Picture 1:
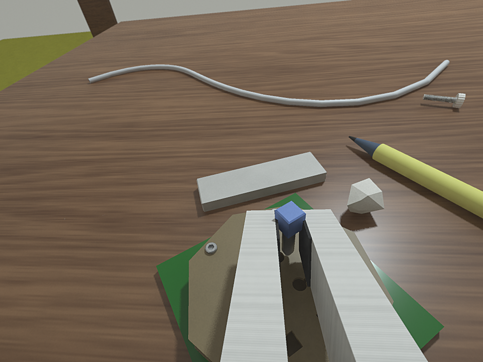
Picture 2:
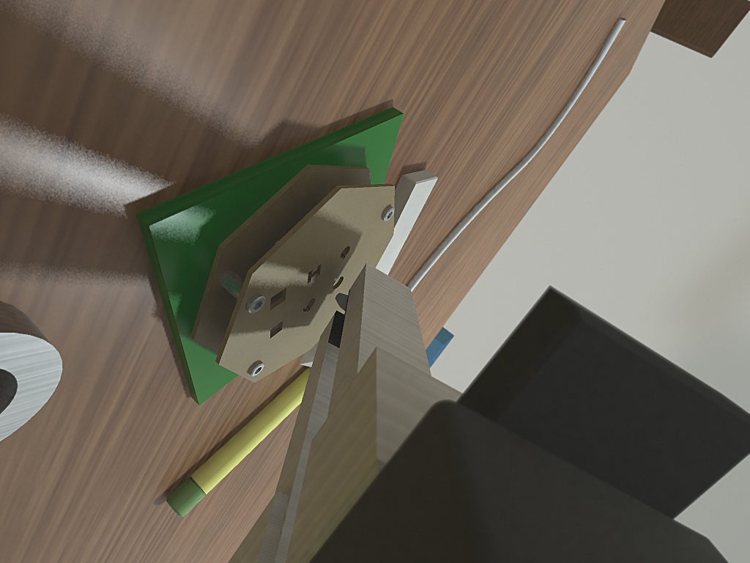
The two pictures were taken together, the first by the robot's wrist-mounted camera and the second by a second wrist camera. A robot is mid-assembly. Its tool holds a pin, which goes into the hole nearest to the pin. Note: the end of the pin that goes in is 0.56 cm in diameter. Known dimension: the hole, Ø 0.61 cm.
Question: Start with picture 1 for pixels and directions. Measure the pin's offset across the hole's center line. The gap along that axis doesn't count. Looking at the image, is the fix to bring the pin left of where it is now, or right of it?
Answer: The fix is to bring it left.

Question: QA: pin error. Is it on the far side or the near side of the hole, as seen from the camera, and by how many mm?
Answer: Far side, 1.2 mm

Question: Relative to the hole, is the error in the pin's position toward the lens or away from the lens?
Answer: Away from the lens

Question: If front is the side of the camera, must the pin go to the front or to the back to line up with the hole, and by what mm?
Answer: To the front, 1.2 mm.
